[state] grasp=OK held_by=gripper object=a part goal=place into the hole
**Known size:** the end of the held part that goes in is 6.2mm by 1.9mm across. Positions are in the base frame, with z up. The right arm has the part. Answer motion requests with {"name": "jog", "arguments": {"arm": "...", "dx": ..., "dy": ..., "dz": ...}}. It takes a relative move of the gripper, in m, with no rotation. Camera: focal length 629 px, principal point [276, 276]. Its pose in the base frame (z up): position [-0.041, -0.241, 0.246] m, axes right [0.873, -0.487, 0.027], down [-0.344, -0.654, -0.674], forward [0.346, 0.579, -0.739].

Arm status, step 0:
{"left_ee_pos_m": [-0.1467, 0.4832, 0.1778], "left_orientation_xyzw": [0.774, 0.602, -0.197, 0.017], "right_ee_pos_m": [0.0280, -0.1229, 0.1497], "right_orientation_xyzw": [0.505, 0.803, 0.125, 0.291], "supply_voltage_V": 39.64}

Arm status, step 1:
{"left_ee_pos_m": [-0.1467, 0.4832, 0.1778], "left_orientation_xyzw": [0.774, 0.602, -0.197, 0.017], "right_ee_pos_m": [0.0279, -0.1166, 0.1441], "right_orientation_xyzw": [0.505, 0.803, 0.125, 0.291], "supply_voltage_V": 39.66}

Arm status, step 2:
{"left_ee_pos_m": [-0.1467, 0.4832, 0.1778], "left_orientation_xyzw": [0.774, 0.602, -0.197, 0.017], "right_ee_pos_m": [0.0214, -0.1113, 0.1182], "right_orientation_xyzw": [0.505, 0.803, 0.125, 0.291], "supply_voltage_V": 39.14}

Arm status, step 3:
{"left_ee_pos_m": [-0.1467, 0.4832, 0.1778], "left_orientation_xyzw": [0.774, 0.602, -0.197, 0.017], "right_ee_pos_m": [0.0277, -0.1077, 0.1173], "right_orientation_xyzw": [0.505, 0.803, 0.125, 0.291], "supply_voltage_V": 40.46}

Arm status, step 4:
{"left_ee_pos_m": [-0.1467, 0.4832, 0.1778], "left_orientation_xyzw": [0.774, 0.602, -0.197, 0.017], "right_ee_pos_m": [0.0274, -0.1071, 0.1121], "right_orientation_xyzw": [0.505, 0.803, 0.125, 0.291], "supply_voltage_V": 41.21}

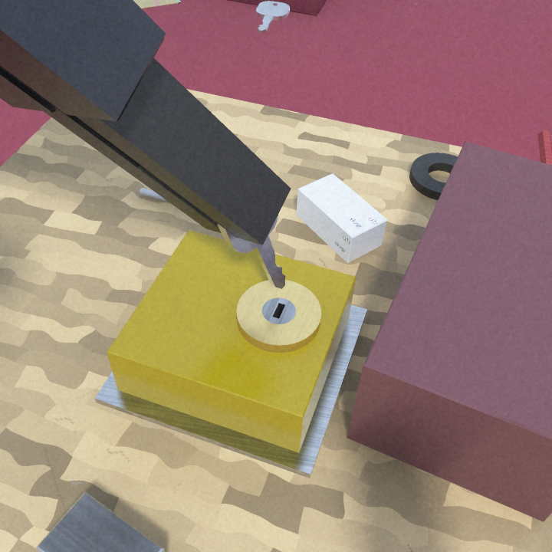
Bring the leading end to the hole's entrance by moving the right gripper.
{"name": "jog", "arguments": {"arm": "right", "dx": -0.0027, "dy": -0.0036, "dz": -0.0081}}

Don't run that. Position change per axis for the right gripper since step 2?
[0.0060, 0.0042, -0.0061]
